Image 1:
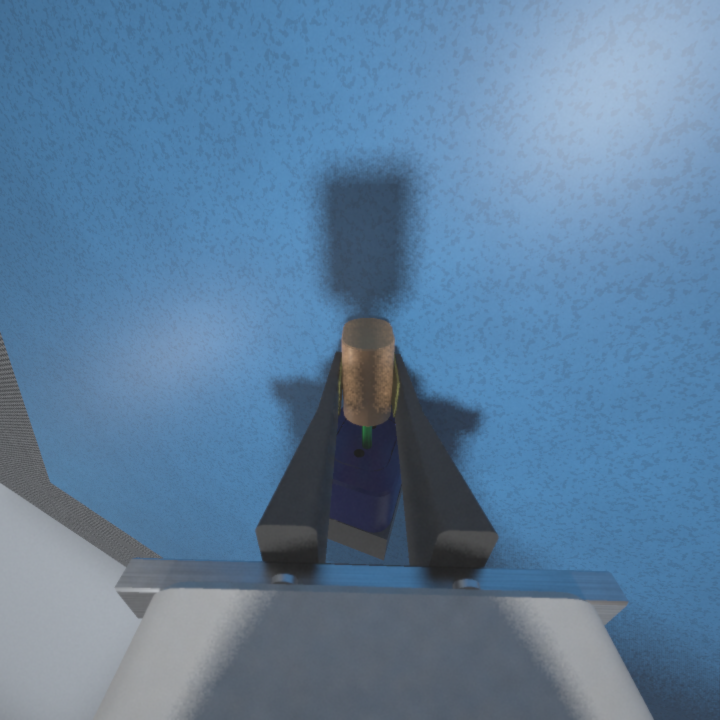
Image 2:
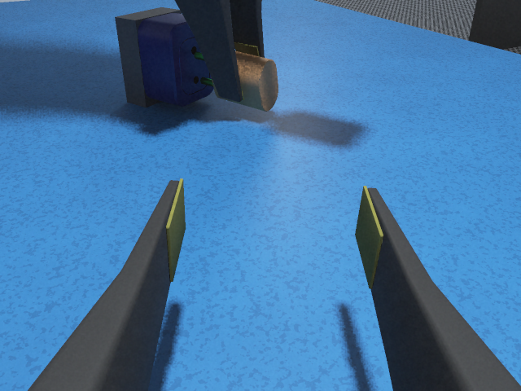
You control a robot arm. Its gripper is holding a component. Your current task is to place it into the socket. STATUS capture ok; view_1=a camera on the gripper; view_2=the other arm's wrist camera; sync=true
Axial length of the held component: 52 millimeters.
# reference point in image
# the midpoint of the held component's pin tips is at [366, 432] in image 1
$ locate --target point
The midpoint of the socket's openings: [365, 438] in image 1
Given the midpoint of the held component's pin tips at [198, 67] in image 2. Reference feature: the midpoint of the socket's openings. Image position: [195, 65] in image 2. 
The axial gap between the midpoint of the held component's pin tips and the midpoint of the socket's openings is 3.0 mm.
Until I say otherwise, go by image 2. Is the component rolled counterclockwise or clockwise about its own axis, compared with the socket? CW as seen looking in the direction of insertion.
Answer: counterclockwise

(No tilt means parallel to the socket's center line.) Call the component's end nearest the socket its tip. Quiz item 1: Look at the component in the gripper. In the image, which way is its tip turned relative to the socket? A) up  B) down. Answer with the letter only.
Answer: A

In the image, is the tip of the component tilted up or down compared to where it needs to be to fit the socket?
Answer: up

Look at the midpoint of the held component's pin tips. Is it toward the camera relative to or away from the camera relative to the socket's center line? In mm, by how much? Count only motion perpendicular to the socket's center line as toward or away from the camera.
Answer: 0 mm

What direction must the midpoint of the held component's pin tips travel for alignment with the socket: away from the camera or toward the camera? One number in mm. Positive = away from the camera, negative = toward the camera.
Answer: 0

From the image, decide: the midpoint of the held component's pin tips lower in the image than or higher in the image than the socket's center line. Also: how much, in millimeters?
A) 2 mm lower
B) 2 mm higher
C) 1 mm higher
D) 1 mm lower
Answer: D

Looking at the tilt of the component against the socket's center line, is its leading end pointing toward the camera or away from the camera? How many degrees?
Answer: toward, 5 deg

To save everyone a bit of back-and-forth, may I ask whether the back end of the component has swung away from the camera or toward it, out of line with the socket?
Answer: Away
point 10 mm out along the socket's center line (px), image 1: [366, 423]
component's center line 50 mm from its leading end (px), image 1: [367, 336]
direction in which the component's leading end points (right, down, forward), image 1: [0.00, 0.88, 0.47]
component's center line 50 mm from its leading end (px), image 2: [266, 85]
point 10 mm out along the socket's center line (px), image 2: [207, 67]
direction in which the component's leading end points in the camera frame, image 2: [-0.86, -0.32, 0.41]
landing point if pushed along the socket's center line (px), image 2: [195, 67]
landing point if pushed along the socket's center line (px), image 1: [366, 437]
